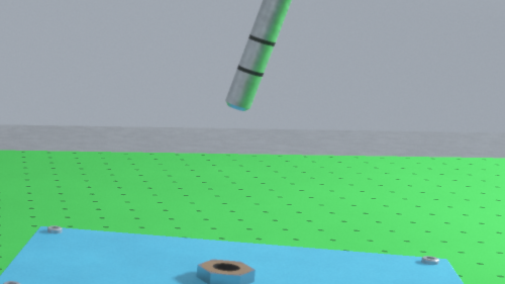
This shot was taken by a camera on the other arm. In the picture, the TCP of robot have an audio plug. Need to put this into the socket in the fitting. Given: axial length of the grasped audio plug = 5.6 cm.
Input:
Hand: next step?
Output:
Tilt the audio plug's upper end 15° to the left, pivoting on its tip. Move the audio plug 1 mm to the right and 4 mm toward the viewer. Then push it straight in.
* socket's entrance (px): [226, 267]
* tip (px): [236, 107]
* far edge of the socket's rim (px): [226, 263]
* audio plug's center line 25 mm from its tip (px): [274, 6]
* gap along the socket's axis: 40 mm
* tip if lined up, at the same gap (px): [240, 110]
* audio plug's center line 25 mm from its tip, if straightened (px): [246, 2]
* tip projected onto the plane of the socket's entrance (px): [222, 262]
